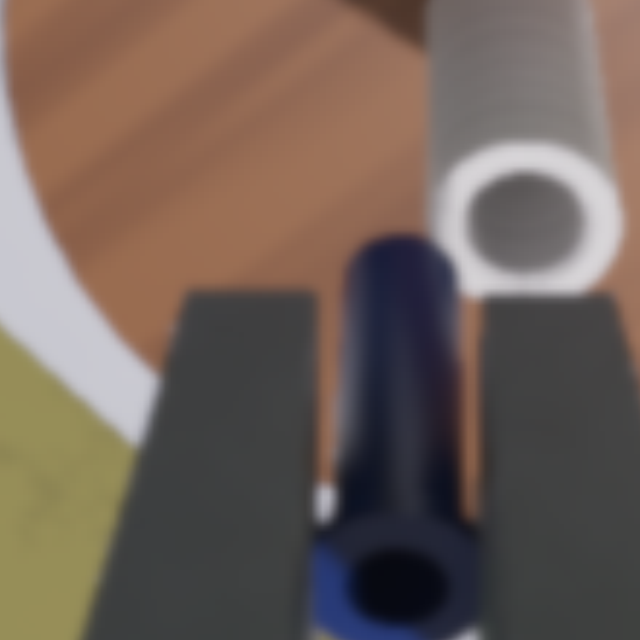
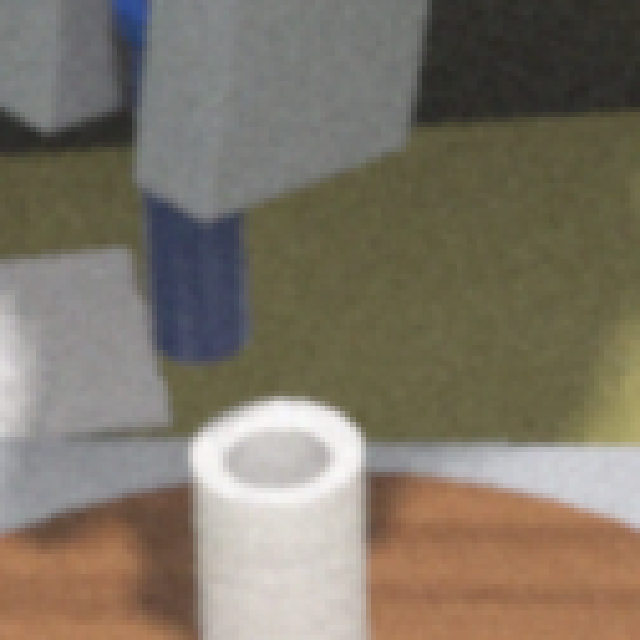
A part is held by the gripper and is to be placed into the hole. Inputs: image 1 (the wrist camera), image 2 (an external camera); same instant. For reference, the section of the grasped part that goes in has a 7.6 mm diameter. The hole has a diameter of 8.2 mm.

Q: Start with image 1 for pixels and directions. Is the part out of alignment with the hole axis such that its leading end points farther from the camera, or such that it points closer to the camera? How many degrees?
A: 0°

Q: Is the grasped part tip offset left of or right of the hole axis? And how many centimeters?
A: 0.80 cm left

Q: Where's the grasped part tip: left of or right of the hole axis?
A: left

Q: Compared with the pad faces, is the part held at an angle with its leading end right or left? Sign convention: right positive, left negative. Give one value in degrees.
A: 0
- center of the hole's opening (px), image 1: (524, 227)
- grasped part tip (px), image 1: (402, 283)
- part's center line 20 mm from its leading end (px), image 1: (399, 470)
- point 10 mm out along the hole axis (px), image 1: (530, 309)
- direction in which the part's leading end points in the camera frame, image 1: [0.02, -0.33, 0.94]
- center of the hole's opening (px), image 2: (277, 452)
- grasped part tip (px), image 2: (200, 333)
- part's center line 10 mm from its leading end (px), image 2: (194, 224)
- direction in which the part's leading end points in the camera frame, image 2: [-0.03, 0.82, 0.57]
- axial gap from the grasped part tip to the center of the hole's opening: 0.70 cm
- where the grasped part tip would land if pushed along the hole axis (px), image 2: (203, 408)
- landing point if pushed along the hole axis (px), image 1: (402, 226)
